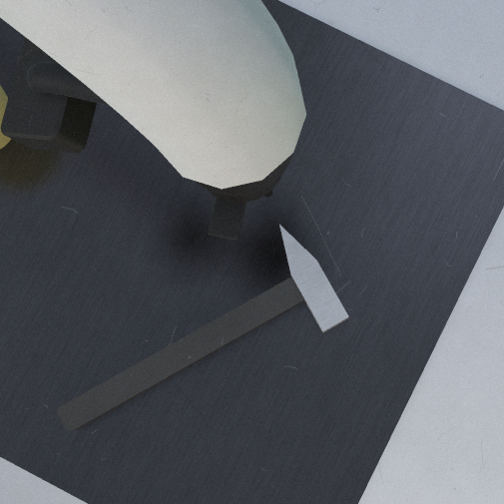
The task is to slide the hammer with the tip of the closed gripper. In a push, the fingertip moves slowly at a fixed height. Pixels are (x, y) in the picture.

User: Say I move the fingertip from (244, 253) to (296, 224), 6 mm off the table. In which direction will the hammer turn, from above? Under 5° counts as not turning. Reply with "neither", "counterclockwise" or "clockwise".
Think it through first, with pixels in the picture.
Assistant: In the picture, it goes mostly right.
The center of mass is at (295, 294).
The push's line passes above the center of mass.
Pushing right, above the center of mass, turns it clockwise.
Answer: clockwise
